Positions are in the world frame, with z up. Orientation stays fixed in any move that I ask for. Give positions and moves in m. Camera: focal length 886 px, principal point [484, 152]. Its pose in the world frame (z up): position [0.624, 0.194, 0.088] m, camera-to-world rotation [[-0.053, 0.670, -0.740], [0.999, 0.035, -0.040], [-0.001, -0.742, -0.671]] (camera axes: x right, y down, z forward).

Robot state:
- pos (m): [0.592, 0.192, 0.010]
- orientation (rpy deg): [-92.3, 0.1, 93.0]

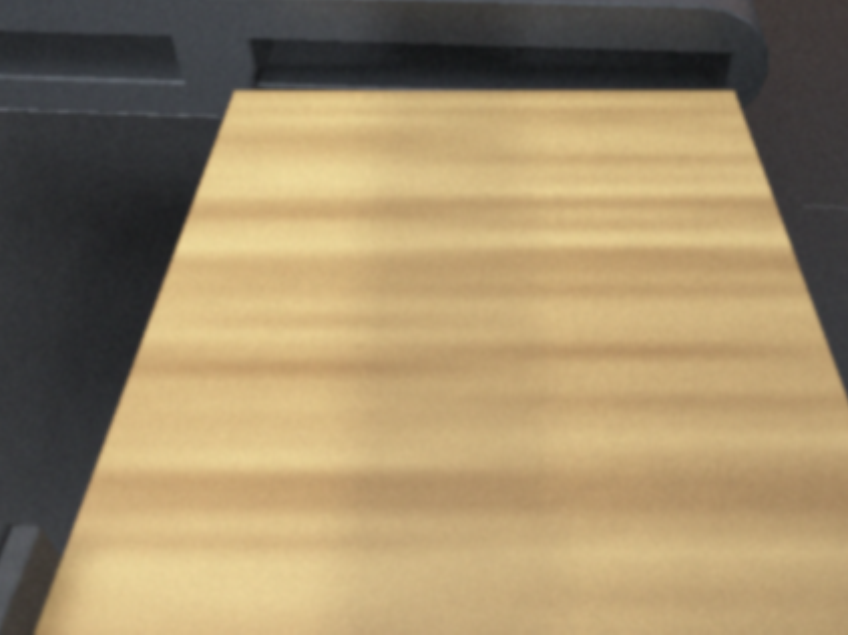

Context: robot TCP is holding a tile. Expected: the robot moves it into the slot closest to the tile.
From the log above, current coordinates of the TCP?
[0.592, 0.192, 0.010]

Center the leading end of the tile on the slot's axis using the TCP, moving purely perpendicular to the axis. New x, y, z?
[0.592, 0.192, 0.009]
